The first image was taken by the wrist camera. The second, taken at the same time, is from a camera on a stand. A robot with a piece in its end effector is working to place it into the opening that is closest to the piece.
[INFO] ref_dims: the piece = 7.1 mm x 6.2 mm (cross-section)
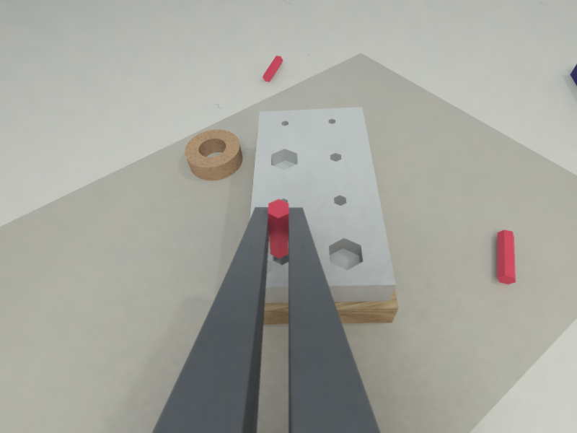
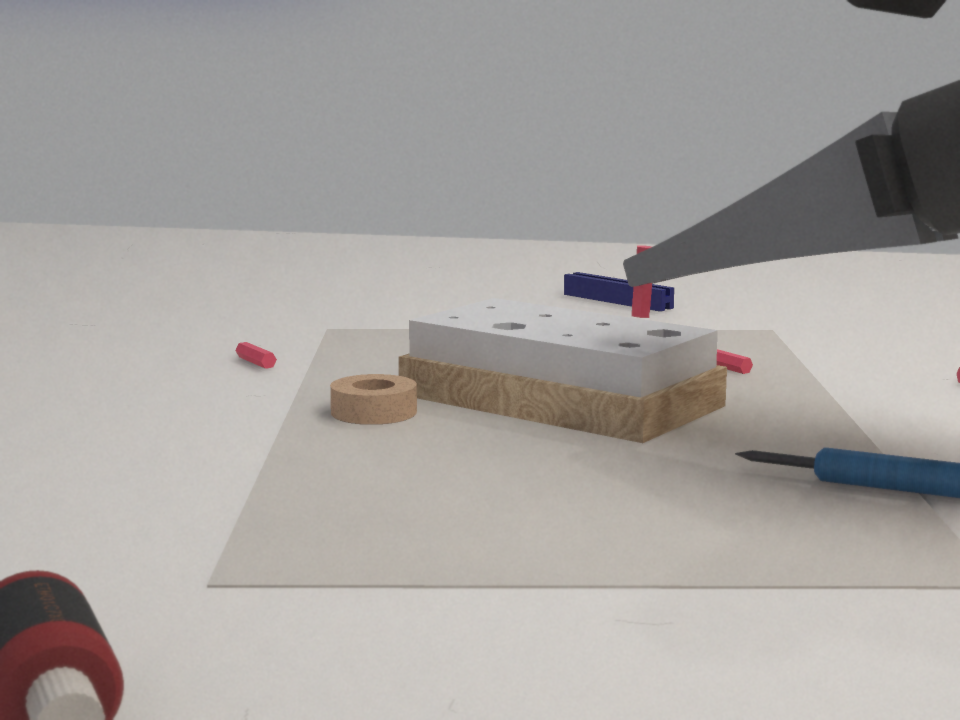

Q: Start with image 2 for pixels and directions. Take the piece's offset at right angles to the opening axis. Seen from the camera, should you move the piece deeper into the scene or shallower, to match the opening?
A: Deeper
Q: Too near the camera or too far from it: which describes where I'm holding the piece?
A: Too near the camera.
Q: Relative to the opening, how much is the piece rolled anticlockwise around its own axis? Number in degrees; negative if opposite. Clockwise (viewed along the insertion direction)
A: 0
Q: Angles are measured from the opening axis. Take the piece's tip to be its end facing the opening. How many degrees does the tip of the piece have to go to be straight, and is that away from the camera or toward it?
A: 3°, away from the camera
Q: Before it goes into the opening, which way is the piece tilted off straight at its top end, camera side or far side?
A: Far side
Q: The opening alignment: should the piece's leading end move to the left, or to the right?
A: left
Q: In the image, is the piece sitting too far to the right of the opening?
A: Yes
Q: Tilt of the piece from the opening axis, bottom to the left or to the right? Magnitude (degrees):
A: 3 deg left
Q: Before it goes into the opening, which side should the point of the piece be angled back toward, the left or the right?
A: It should be angled back toward the right.
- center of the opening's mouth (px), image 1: (282,255)
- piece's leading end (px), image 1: (279,249)
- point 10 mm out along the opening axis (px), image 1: (280,240)
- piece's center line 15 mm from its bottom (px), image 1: (278,225)
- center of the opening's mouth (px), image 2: (629,345)
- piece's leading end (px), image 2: (640,316)
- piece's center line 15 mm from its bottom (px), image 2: (643,273)
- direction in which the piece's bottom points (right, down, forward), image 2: [-0.06, 0.98, 0.19]
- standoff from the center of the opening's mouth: 10.8 mm
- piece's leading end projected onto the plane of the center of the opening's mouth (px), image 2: (639,346)
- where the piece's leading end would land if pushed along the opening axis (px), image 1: (281,264)
